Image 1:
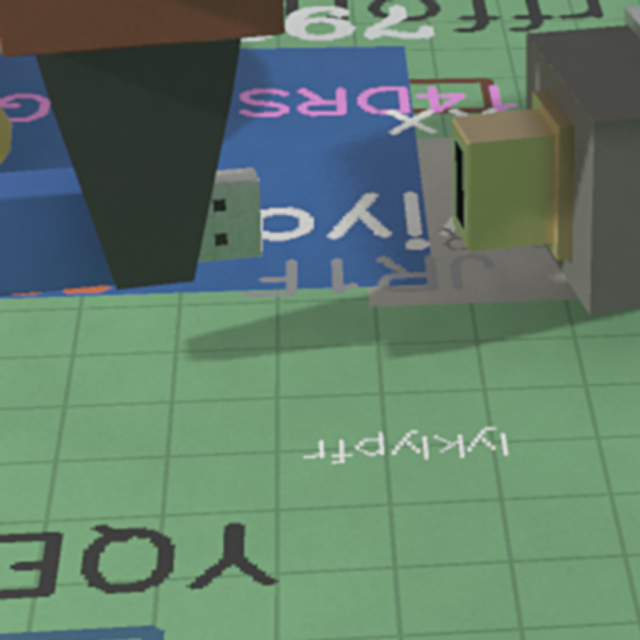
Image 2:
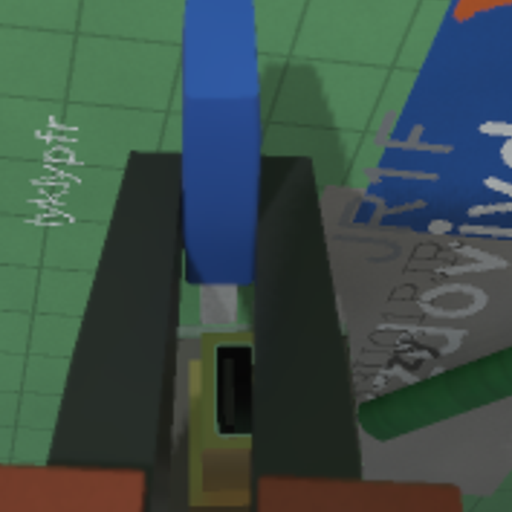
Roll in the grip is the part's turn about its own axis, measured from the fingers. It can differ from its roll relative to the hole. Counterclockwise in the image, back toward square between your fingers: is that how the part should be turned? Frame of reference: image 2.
No

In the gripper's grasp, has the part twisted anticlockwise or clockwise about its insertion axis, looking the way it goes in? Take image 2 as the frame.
Anticlockwise

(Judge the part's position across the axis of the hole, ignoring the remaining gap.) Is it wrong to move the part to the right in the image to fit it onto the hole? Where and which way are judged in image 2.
No

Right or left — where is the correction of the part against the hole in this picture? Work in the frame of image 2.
Right

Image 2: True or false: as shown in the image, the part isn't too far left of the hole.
False
